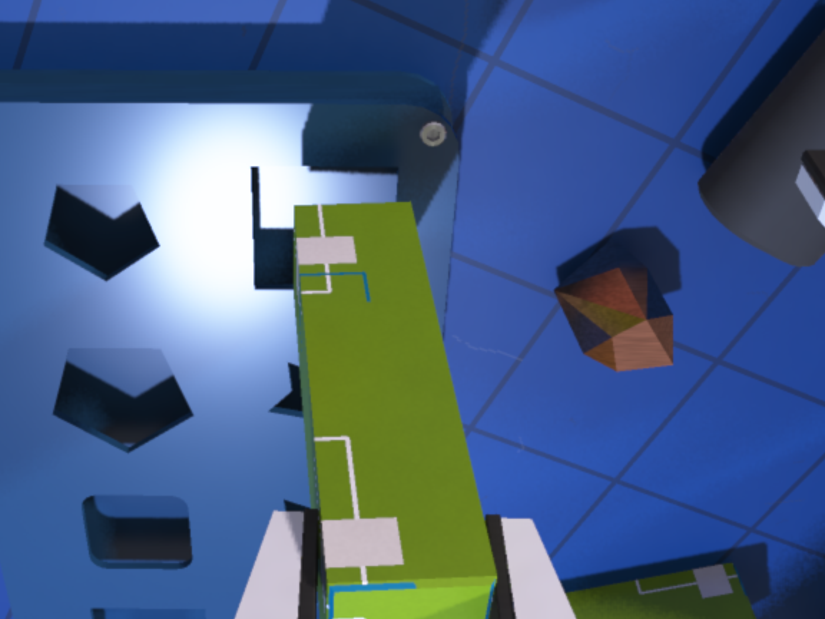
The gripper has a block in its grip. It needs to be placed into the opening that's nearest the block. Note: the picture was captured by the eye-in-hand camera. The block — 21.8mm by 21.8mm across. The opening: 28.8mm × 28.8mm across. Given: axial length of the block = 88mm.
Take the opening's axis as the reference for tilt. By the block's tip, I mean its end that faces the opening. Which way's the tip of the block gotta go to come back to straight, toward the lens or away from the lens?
Away
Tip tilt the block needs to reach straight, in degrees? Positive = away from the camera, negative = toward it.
+4°
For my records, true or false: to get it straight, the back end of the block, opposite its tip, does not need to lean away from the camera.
True
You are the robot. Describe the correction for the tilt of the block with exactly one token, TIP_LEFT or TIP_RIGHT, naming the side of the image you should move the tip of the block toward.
TIP_RIGHT
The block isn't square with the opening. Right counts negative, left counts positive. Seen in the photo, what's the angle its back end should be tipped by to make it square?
4°
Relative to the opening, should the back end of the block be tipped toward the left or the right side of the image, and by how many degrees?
Toward the left side, 4 degrees
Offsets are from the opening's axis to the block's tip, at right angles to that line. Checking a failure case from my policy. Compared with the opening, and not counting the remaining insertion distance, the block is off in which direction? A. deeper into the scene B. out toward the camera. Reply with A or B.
B
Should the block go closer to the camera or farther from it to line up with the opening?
Farther
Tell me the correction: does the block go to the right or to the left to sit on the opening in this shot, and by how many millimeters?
To the left, 5.1 millimeters
